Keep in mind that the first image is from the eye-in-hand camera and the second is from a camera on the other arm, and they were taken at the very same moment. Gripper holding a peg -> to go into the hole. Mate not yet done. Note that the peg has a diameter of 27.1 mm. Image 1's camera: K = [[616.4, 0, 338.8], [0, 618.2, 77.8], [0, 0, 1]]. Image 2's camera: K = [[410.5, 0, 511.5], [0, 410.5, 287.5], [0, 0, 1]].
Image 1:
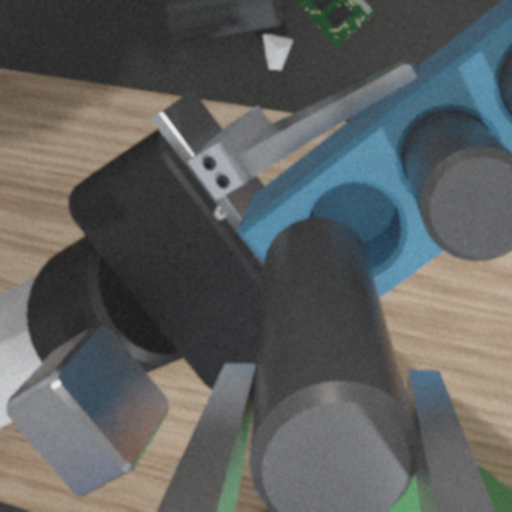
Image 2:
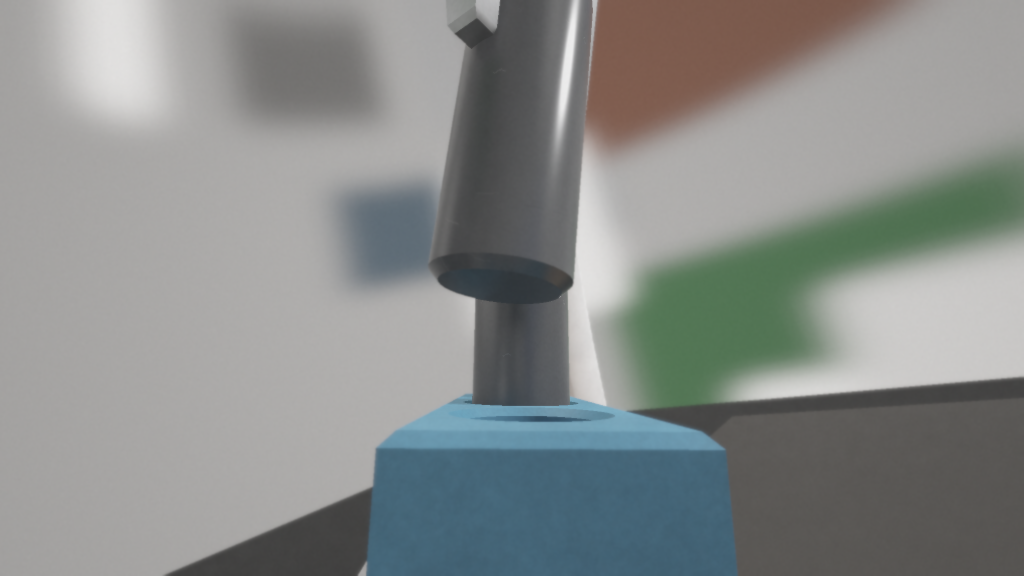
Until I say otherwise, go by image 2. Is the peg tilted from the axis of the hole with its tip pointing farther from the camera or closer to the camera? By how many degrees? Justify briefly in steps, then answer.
If it were straight, the peg would be seen about 102° from end-on
It's seen about 105° from end-on
Its tail end leans 105 - 102 = 3° farther from the camera, so its tip points closer to the camera
=> 3° closer
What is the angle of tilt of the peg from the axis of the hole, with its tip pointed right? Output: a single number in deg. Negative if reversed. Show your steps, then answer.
Tip at [499, 288]
50 mm back along its center line: [525, 67]
If it were straight, that would be at [503, 57]
The difference has a component of 22.2 px right
At about 4.67 px/mm, that's 22.2 / 4.67 = 4.8 mm
Its tail end leans asin(4.8 / 50) = 6° that way, so its tip points left
=> -6
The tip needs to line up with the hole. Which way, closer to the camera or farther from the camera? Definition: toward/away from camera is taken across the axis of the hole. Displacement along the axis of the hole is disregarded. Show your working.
Image 2: tip at [499, 288], hole at [530, 413]
Image 1: tip at [315, 263], hole at [354, 230]
Let g be the gap along the axis, d the offset away from image 2's camera, and s the offset to the right in image 2
s ≈ -6.1 mm
In image 2 it looks 22.0 mm out along the axis: 1.0 g + 0.08 d = 22.0
In image 1 it looks -10.3 mm across the axis (right is positive): 0.83 d + 0.56 s = -10.3
Solving: g = 22.7 mm, d = -8.3 mm
=> farther
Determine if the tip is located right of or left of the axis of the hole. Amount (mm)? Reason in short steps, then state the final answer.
Tip at [499, 288], hole at [530, 413]
Gap along the axis ≈ 22.8 mm
Pushed straight in, it lands at [497, 417]
Its miss has a component of 33.3 px left
Scale that way ≈ 5.45 px/mm
Offset = 33.3 / 5.45 = 6.1 mm
=> 6.1 mm left
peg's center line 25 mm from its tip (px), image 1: [321, 316]
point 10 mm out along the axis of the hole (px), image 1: [354, 243]
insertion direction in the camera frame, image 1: [0.01, -0.14, 0.99]
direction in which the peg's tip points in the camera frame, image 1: [-0.09, -0.18, 0.98]
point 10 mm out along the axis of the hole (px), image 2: [530, 360]
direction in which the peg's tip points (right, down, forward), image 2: [-0.11, 0.96, -0.26]
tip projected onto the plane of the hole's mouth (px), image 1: [319, 229]
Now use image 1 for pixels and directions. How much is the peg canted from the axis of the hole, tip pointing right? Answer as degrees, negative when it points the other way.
-6
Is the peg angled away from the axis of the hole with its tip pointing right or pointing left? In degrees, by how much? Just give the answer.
6° left
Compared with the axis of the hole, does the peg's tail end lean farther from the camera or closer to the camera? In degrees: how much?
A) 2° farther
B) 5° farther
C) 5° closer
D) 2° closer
A
